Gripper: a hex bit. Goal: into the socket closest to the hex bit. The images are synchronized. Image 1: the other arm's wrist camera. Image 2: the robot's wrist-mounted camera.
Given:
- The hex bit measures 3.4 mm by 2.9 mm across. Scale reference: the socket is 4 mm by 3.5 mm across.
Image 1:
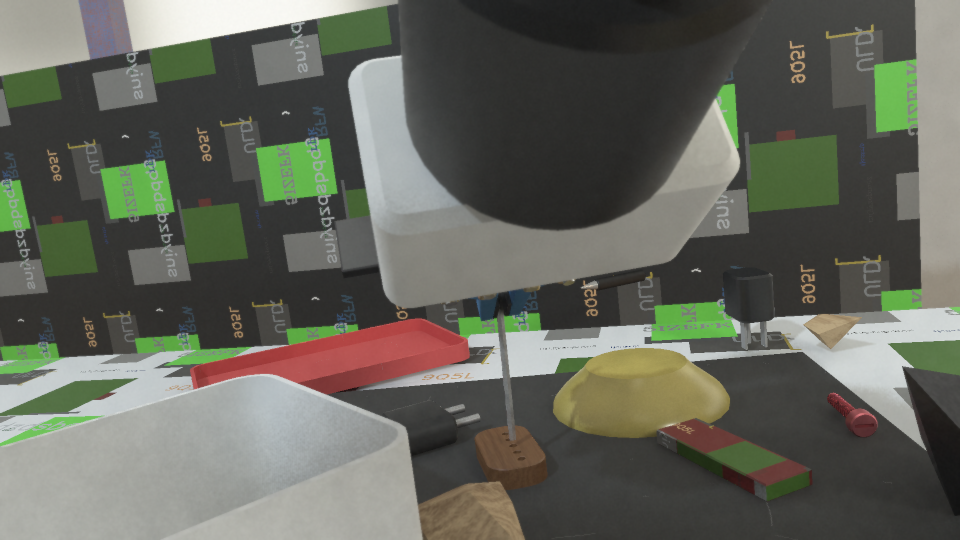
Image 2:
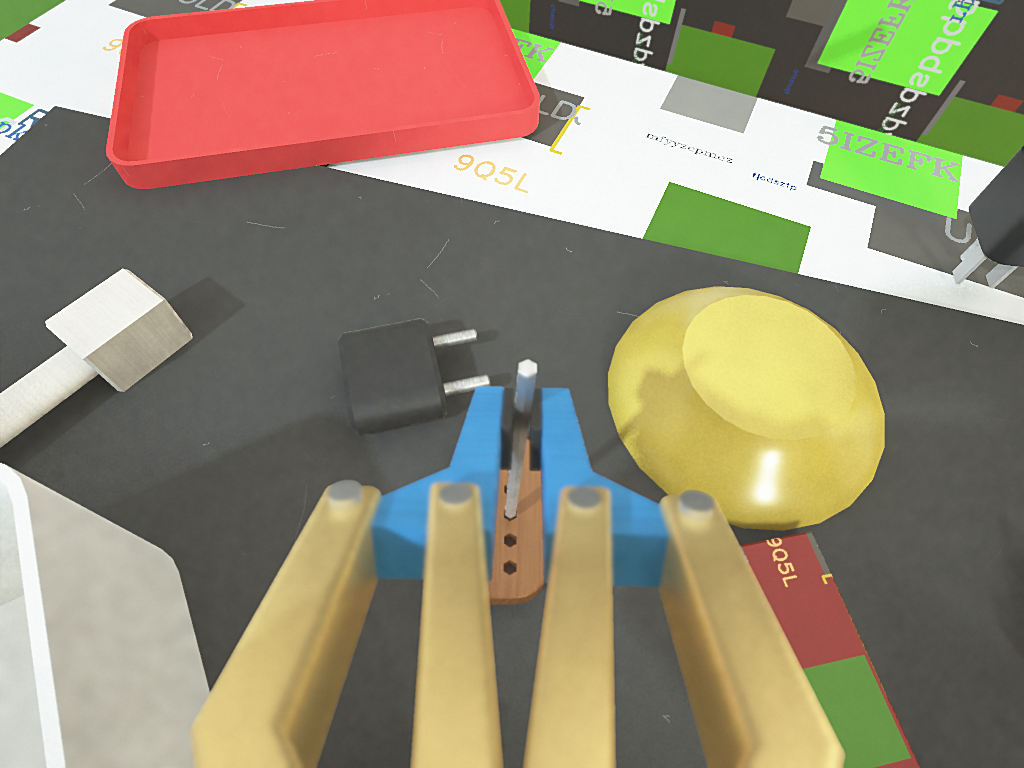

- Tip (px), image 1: (512, 439)
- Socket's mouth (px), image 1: (513, 445)
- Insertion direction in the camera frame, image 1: [0.12, 0.98, 0.16]
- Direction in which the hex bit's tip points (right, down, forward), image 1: [0.10, 0.98, 0.18]
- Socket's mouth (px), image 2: (510, 513)
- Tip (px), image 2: (510, 512)
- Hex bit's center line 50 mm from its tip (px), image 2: (518, 443)
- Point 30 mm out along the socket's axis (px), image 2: (512, 475)
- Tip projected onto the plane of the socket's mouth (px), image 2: (510, 516)
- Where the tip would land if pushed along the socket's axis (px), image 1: (513, 446)

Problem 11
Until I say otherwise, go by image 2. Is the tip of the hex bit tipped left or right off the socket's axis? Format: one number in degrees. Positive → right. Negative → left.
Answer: -1

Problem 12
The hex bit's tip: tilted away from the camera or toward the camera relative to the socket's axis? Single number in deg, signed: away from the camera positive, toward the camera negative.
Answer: 1

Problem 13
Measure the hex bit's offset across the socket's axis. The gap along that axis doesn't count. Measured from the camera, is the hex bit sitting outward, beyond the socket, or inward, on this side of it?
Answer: Inward

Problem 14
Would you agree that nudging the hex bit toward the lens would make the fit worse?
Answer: Yes
